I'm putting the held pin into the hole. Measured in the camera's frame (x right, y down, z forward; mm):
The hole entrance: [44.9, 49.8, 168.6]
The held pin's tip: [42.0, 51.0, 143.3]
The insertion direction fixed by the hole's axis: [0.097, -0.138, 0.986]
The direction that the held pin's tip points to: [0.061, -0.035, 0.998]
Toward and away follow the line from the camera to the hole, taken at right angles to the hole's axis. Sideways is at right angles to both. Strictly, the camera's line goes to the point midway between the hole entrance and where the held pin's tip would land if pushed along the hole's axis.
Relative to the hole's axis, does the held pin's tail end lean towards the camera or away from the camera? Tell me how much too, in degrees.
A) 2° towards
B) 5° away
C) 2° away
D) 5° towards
D

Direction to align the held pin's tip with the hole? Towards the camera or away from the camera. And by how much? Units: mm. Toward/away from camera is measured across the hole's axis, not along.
2.3 mm away

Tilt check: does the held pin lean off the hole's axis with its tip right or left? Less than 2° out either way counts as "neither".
Left
